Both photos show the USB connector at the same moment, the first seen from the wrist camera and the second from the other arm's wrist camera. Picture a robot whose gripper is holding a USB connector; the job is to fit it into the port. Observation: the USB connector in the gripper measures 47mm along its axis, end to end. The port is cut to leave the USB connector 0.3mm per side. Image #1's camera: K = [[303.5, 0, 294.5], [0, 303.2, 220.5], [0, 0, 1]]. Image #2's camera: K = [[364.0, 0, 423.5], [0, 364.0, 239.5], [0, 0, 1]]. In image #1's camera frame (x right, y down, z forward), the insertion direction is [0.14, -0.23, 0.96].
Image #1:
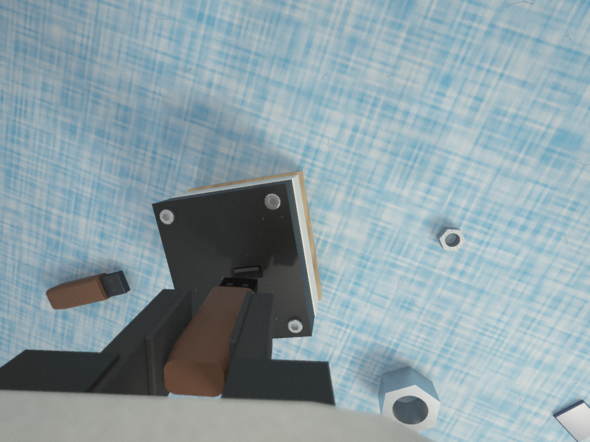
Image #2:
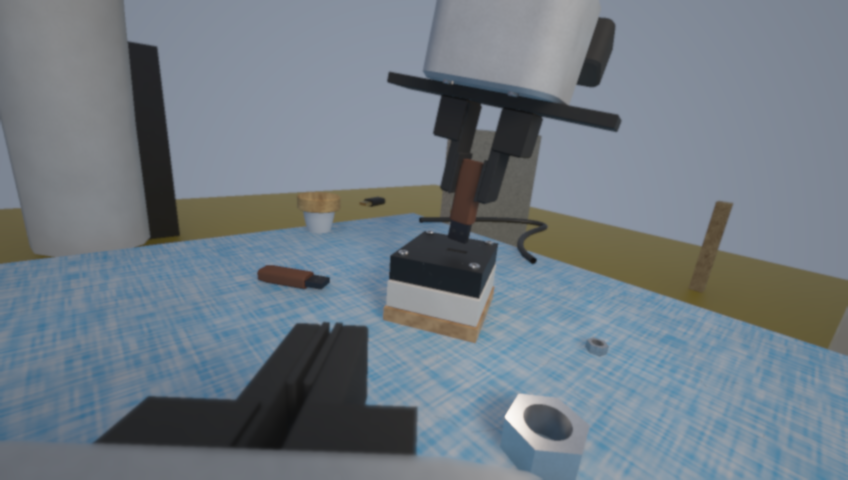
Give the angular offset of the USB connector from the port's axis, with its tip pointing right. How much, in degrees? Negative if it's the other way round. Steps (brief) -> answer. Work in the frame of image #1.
Tip at [241, 283]
30 mm back along its center line: [216, 332]
If it were straight, that would be at [205, 333]
The difference has a component of 11.4 px right
At about 3.67 px/mm, that's 11.4 / 3.67 = 3.1 mm
Its rear end leans asin(3.1 / 30) = 6° that way, so its tip points left
Answer: -6
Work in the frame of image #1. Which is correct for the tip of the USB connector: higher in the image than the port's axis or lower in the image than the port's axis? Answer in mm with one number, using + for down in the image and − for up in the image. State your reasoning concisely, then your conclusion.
Tip at [241, 283], port at [246, 272]
Gap along the axis ≈ 7.0 mm
Pushed straight in, it lands at [246, 275]
Its miss has a component of 3.0 px down in the image
Scale that way ≈ 2.47 px/mm
Offset = 3.0 / 2.47 = 1.2 mm
Answer: 1.2
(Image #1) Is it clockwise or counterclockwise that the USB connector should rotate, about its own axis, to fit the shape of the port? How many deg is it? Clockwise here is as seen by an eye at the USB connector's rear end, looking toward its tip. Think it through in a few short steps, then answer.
Across its tip, its midline runs from [224, 282] to [257, 284]
Matched to the port, that would run from [224, 286] to [257, 281]
So it's rolled about 12° clockwise
Answer: Counterclockwise, 12 degrees
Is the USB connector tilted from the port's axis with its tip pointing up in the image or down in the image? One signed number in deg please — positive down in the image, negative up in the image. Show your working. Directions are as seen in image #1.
Tip at [241, 283]
30 mm back along its center line: [216, 332]
If it were straight, that would be at [205, 333]
The difference has a component of 1.0 px up in the image
At about 3.41 px/mm, that's 1.0 / 3.41 = 0.3 mm
Its rear end leans asin(0.3 / 30) = 1° that way, so its tip points down in the image
Answer: 1
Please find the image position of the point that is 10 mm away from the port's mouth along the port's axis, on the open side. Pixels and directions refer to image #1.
[237, 284]
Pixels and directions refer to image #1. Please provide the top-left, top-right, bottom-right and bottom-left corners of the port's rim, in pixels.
[228, 268], [260, 264], [263, 277], [231, 280]
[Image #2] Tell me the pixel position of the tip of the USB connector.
[457, 240]
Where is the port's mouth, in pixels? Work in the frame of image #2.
[456, 250]
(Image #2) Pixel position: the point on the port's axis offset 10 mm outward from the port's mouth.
[458, 234]
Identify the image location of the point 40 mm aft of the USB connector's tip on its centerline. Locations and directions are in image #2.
[472, 173]
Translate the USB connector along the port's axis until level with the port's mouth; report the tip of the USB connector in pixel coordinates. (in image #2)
[456, 251]
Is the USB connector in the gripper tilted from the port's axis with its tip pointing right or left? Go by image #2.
Left
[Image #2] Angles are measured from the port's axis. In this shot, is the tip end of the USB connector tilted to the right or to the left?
It's tilted to the left.
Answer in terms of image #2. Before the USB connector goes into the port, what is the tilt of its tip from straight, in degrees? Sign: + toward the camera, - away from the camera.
-2°
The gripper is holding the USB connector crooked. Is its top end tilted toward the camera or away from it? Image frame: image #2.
toward
